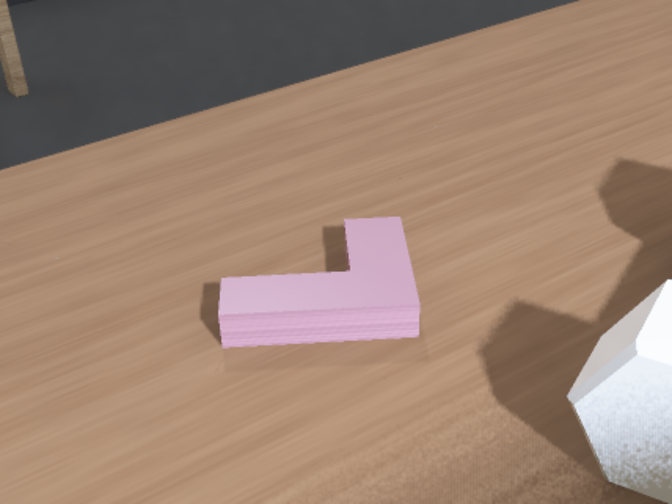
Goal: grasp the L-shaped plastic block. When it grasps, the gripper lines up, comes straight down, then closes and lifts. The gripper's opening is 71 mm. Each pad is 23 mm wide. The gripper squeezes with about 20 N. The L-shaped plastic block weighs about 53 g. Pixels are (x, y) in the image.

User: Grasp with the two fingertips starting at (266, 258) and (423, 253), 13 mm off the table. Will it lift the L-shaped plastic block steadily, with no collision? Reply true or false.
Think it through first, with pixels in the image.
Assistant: Way in: clear.
The fingers overlap it by 4 mm from their tips.
Width at the pads: 28 mm
Once gripped, the pads press on it head-on.
Weight: about 53 g
Center of mass: (339, 289), 27 mm horizontally from the middle of where it's gripped
The pads can hold that.
Answer: true
